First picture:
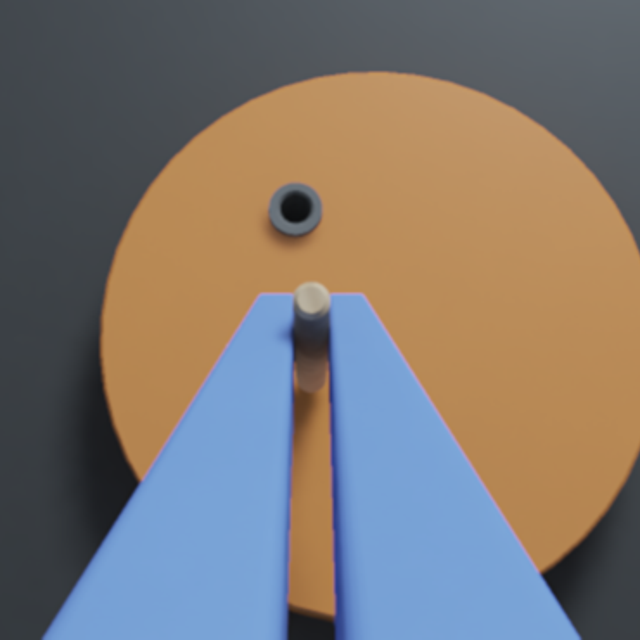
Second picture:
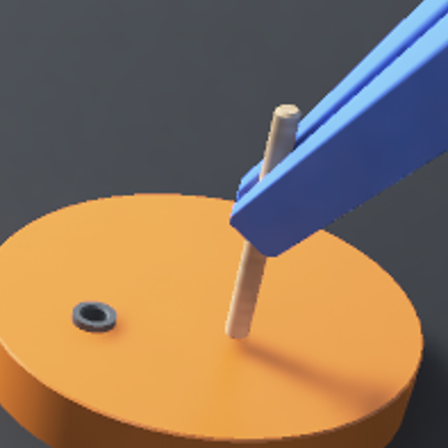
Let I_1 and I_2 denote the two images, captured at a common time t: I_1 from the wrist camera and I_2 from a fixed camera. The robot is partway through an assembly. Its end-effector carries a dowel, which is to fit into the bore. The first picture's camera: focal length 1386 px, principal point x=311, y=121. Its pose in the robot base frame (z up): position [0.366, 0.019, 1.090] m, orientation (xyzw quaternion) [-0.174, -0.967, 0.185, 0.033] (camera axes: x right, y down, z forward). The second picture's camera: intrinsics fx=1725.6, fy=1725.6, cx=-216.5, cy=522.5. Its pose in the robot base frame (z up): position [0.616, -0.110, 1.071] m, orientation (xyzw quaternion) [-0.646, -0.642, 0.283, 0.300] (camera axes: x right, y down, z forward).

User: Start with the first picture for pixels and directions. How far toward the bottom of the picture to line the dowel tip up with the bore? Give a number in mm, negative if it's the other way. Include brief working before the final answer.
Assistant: Tip at x=311, y=378, bore at x=295, y=208
Gap along the axis ≈ 0.2 mm
Pushed straight in, it lands at x=311, y=378
Its miss has a component of 170.3 px toward the bottom of the picture
Scale that way ≈ 6.49 px/mm
Offset = 170.3 / 6.49 = 26.2 mm
Answer: -26.2
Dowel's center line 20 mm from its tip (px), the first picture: x=311, y=348
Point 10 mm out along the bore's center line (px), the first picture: x=294, y=186
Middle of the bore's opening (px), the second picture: x=94, y=313
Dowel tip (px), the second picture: x=236, y=334
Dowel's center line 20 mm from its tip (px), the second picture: x=257, y=242
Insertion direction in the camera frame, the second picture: [-0.02, 0.75, 0.66]
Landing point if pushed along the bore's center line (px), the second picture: x=236, y=335

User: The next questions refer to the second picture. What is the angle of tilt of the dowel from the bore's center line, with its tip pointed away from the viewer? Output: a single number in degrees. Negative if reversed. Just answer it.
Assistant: 0
